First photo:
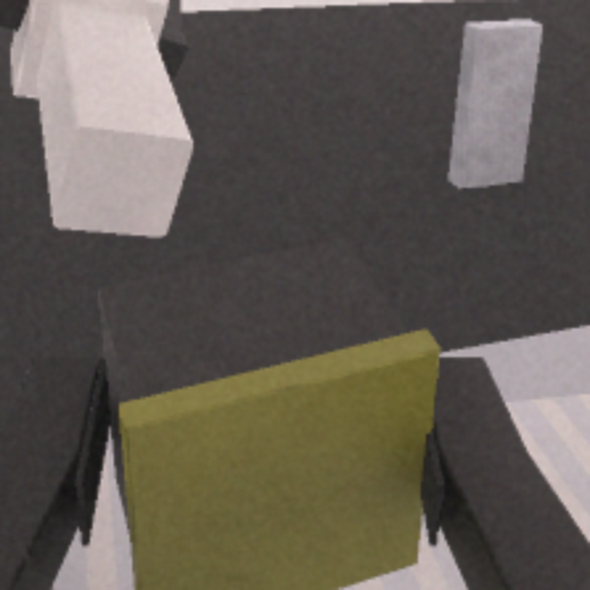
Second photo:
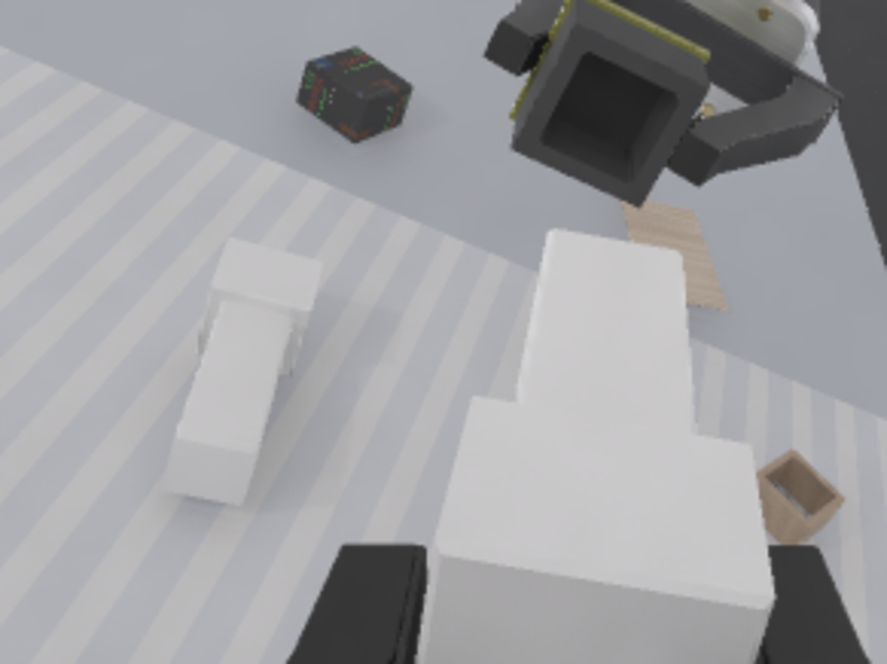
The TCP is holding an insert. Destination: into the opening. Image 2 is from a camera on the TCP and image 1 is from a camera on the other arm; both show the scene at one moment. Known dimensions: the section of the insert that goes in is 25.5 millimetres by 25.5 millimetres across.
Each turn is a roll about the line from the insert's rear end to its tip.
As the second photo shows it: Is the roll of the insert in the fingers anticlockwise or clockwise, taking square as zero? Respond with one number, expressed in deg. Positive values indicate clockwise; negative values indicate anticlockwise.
10
